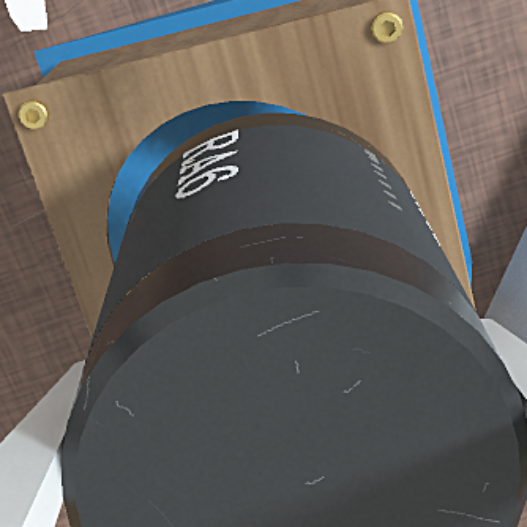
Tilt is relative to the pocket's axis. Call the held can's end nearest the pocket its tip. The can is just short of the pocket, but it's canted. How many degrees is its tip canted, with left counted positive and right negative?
+4°

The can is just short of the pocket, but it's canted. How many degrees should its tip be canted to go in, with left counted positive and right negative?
-4°

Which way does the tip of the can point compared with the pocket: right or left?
Left

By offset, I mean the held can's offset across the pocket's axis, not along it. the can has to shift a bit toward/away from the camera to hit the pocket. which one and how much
away, 6 mm

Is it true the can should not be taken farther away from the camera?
No

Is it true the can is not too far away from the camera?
Yes

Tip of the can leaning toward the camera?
No

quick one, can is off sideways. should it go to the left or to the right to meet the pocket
to the left
